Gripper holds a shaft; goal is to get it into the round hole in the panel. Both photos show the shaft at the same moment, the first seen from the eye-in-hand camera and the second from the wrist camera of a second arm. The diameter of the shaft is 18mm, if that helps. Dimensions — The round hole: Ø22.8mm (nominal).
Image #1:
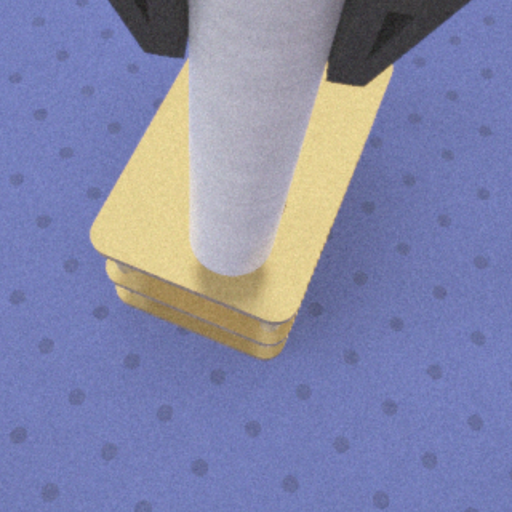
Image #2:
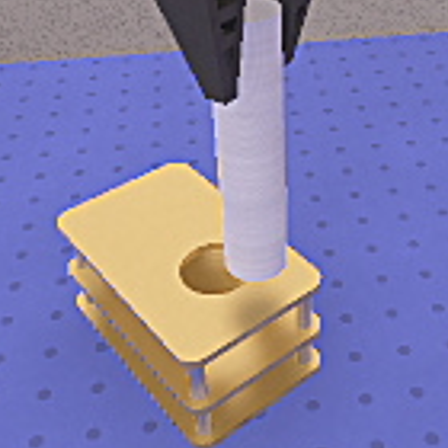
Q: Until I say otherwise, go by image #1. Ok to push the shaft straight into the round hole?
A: Not yet. Tilt the shaft's top 3 degrees left, pivoting on its leading end. Shift the shaft 15.8 mm away from the camera. Then slide it straight in.
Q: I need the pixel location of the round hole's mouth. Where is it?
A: (239, 194)
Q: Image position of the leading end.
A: (232, 236)
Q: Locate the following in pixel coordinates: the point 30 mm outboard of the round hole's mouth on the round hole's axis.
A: (243, 125)
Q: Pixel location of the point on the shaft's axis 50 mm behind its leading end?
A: (252, 89)
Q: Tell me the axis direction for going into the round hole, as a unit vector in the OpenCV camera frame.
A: [-0.07, 0.39, 0.92]
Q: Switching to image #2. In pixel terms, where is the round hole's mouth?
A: (216, 267)
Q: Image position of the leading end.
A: (256, 260)
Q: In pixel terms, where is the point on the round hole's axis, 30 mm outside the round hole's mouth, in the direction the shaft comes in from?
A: (208, 191)
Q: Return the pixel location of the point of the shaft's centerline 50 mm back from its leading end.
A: (248, 110)
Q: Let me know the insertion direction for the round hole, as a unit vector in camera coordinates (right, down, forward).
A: [0.00, 0.82, 0.58]
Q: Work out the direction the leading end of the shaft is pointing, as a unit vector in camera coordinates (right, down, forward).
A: [0.00, 0.85, 0.53]
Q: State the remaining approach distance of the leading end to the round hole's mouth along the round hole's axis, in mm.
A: 11.4 mm
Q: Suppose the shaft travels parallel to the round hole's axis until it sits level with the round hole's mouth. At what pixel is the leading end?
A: (257, 288)
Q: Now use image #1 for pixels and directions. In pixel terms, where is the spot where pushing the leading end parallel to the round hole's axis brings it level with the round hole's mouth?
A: (231, 255)
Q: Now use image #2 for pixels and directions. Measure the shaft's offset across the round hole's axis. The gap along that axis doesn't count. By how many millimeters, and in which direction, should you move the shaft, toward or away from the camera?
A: 10.3 mm away from the camera
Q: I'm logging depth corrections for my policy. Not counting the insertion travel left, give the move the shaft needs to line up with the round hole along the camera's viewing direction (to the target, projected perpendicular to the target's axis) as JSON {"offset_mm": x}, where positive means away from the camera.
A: {"offset_mm": 10.3}
